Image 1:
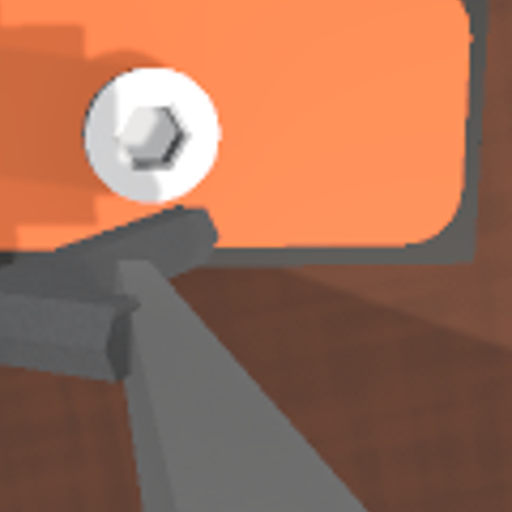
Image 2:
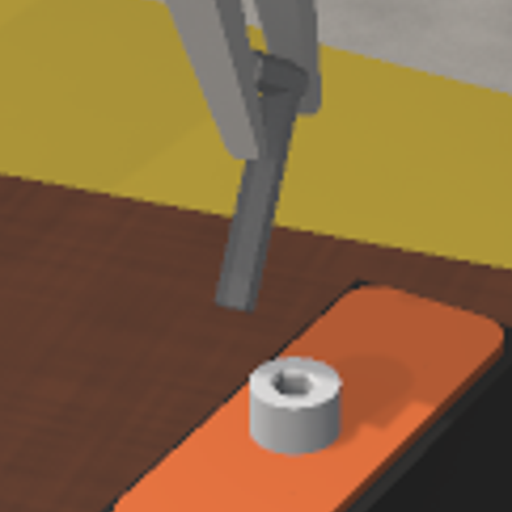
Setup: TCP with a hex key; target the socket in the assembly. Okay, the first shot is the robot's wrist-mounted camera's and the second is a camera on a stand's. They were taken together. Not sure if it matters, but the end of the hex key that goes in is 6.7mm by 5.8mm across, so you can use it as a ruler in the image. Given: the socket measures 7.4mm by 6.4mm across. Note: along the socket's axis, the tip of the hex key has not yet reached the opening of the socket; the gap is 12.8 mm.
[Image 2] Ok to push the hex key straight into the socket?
No. Tilt the hex key's back end 14° left and 31° toward the camera, pivoting on its tip. Shift the hex key 10 mm right and 2 mm toward the camera. Then slide it straight in.
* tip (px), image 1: [192, 233]
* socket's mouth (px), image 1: [152, 135]
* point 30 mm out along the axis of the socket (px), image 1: [185, 151]
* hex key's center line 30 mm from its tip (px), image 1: [36, 296]
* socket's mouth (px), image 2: [294, 382]
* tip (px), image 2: [233, 308]
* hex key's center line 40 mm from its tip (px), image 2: [285, 70]
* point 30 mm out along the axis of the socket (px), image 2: [291, 224]
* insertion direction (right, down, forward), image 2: [0.04, 0.93, 0.37]
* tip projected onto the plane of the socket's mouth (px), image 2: [235, 374]
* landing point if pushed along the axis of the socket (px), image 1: [178, 219]
